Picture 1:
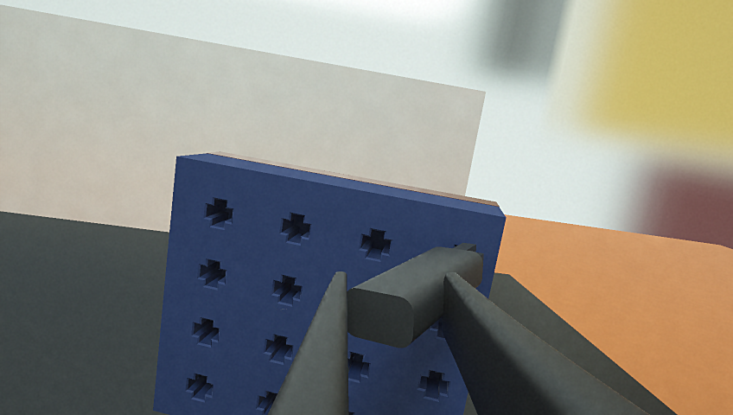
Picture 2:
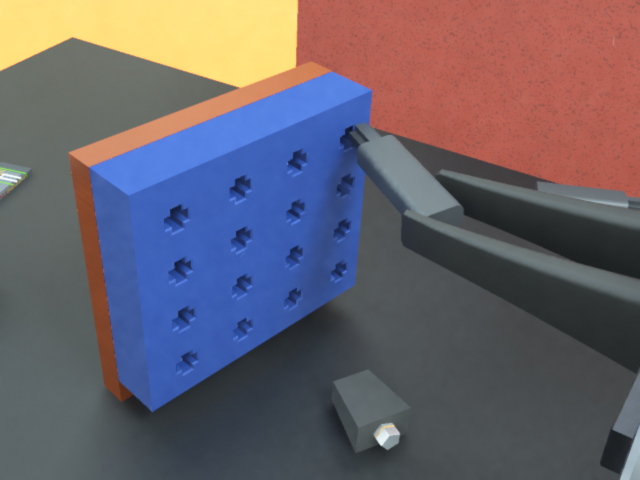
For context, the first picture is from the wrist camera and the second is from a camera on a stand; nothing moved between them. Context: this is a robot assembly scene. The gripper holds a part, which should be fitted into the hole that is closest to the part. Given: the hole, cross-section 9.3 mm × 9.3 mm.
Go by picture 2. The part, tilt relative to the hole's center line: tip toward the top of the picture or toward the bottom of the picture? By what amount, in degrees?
Up, 13°
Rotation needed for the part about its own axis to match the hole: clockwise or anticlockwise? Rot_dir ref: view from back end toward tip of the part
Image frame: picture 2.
Clockwise
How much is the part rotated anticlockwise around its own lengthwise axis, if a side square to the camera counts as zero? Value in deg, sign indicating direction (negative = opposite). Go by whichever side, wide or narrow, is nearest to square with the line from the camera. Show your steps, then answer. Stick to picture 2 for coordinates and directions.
Across its tip, its midline runs from x=349, y=136 to x=370, y=130
Square to the camera, that would run from x=351, y=141 to x=368, y=125
So it's rolled about 32° clockwise
Answer: -32
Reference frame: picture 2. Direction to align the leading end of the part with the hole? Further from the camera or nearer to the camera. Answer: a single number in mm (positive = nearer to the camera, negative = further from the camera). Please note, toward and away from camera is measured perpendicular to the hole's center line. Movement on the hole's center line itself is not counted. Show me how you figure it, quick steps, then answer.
Picture 2: tip at x=359, y=133, hole at x=349, y=138
Picture 1: tip at x=469, y=257, hole at x=459, y=261
Let g be the gap along the axis, d the offset away from picture 2's camera, and s the offset downward in picture 2
s ≈ -3.6 mm
In picture 2 it looks 2.7 mm out along the axis: 0.82 g + 0.57 d = 2.7
In picture 1 it looks 3.1 mm across the axis (right is positive): 0.61 d - 0.79 s = 3.1
Solving: g = 3.0 mm, d = 0.4 mm
Answer: 0.4
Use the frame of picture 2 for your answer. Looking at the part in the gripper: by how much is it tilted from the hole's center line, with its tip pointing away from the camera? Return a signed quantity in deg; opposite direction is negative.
15
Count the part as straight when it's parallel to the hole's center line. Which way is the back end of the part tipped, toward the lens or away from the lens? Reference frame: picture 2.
Toward the lens
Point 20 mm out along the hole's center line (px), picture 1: x=461, y=280
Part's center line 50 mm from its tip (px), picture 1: x=398, y=303
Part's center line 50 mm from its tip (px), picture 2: x=427, y=206
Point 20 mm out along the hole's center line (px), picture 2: x=388, y=159
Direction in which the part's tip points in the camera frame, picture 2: [-0.42, -0.58, 0.69]
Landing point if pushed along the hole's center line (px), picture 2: x=354, y=130
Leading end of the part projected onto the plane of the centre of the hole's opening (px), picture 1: x=468, y=255
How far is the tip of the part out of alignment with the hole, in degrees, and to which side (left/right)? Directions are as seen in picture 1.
20 degrees, right
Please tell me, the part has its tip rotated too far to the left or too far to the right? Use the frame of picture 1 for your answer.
Too far to the right.
